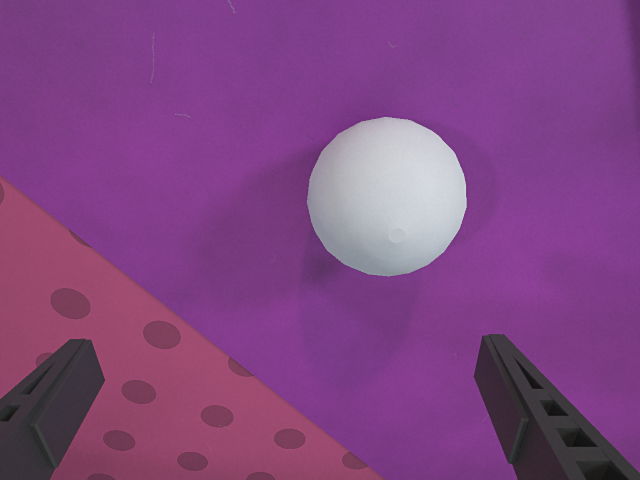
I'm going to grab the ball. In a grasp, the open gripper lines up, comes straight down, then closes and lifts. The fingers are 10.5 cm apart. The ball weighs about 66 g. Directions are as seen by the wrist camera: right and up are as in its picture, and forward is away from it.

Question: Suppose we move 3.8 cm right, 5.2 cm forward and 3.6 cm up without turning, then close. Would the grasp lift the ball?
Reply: Yes.

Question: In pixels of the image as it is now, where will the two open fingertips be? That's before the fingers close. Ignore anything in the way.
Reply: [259, 232] and [526, 229]

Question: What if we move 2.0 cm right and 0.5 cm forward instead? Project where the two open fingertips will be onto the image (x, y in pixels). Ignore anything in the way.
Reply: [177, 354] and [539, 350]

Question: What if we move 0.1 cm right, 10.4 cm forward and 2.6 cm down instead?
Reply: [200, 356] and [407, 354]
